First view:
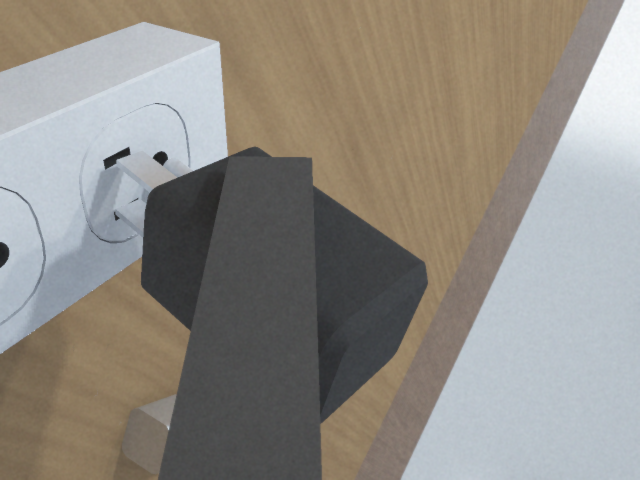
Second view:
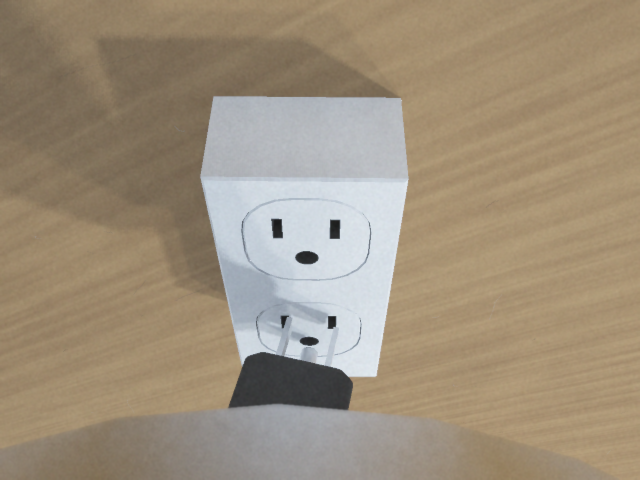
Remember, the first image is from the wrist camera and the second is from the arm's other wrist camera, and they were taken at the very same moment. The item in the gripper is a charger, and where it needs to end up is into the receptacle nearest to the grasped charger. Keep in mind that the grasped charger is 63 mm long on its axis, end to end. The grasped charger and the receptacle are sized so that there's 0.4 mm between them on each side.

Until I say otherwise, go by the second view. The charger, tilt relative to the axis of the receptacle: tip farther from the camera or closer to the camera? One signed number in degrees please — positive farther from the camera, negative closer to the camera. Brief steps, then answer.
If it were straight, the charger would be seen about 62° from end-on
It's seen about 56° from end-on
Its rear end leans 62 - 56 = 6° closer to the camera, so its tip points farther from the camera
Answer: 6
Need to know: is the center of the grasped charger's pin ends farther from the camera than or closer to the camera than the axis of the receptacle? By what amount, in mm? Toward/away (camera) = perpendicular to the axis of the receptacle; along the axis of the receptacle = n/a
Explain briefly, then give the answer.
The second view: tip at [311, 339], receptacle at [308, 331]
The first view: tip at [147, 174], receptacle at [140, 174]
Let g be the gap along the axis, d the offset away from the second view's camera, and s the offset to the right in the second view
s ≈ 0.8 mm
In the second view it looks 2.1 mm out along the axis: 0.88 g + 0.48 d = 2.1
In the first view it looks -0.6 mm across the axis (down is positive): -0.65 d - 0.76 s = -0.6
Solving: g = 2.4 mm, d = 0.0 mm
Answer: 0.0 mm
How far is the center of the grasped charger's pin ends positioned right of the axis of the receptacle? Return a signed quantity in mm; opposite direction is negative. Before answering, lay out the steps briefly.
Tip at [311, 339], receptacle at [308, 331]
Gap along the axis ≈ 2.4 mm
Pushed straight in, it lands at [311, 331]
Its miss has a component of 2.8 px right
Scale that way ≈ 3.6 px/mm
Offset = 2.8 / 3.6 = 0.8 mm
Answer: 0.8
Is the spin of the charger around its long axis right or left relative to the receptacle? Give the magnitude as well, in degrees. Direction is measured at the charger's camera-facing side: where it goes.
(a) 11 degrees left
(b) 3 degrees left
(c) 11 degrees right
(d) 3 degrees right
d
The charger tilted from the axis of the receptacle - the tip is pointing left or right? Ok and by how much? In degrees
Right, 12 degrees
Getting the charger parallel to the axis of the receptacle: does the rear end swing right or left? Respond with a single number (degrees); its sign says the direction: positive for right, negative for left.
12
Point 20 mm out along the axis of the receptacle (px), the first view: [210, 202]
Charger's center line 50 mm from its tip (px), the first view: [320, 310]
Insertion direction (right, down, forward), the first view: [-0.84, -0.34, 0.43]
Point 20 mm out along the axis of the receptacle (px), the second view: [307, 399]
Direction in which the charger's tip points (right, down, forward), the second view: [0.21, -0.70, 0.68]
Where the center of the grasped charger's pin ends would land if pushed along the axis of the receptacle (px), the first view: [139, 171]
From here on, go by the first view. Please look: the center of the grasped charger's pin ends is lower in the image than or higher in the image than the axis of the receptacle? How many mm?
Higher, 0.6 mm
